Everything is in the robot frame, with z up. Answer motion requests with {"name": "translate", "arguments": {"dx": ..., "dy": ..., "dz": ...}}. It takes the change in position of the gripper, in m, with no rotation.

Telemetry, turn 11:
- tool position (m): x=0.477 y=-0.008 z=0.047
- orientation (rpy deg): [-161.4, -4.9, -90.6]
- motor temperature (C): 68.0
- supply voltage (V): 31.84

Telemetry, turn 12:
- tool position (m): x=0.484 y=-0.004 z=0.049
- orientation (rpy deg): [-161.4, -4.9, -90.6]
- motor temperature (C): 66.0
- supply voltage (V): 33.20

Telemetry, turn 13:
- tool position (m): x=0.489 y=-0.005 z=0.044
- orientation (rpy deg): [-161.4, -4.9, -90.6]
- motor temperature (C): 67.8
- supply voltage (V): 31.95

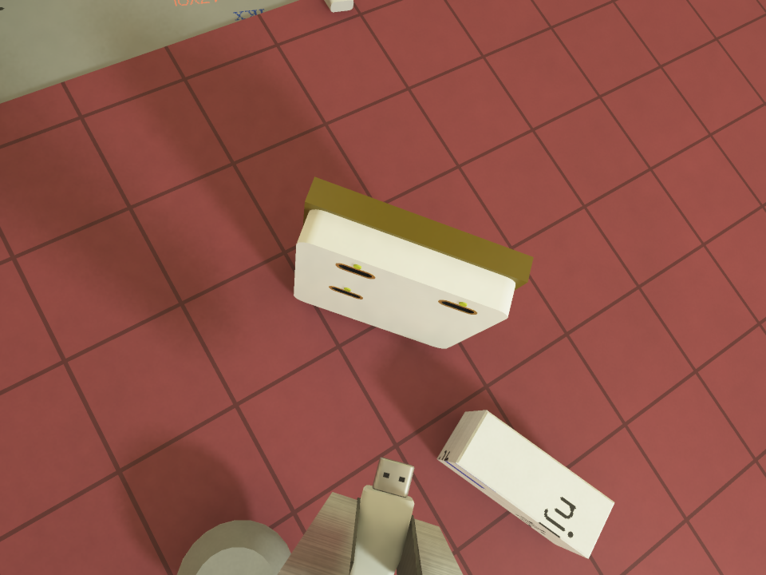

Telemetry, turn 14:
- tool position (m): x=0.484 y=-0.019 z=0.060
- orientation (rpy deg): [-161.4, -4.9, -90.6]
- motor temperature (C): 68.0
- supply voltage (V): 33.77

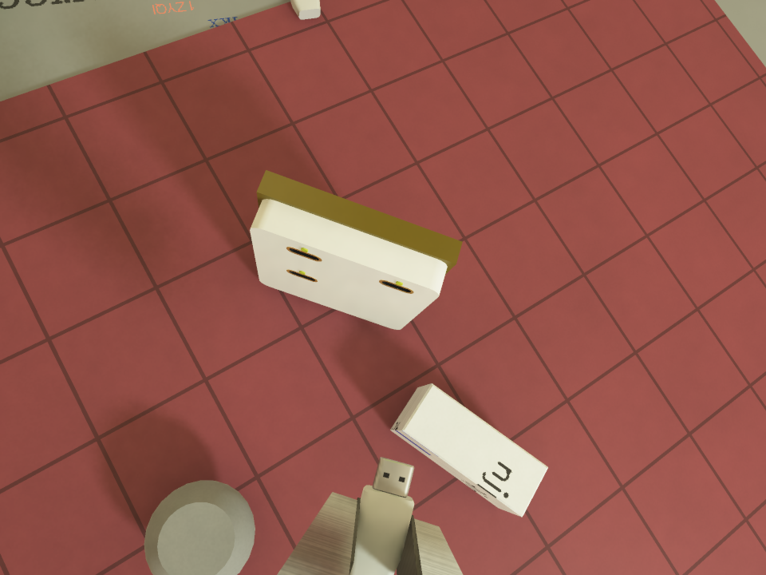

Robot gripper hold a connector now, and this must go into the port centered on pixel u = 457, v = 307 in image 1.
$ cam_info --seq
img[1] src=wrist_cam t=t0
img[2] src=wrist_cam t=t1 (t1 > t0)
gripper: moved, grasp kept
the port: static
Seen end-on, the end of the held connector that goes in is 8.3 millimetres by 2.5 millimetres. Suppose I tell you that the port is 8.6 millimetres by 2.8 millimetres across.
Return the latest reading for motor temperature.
68.0 C

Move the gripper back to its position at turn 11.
{"name": "translate", "arguments": {"dx": -0.007, "dy": 0.011, "dz": -0.013}}
